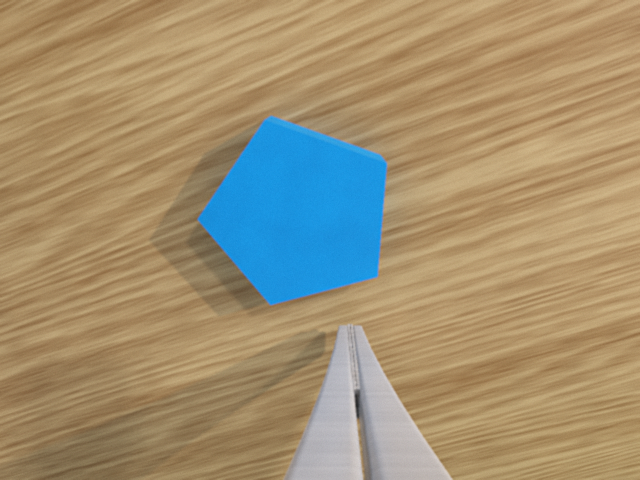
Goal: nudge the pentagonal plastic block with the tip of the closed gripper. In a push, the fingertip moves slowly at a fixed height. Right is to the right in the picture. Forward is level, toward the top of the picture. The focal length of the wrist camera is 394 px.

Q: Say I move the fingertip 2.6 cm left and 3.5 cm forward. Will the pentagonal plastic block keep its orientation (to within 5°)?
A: No.
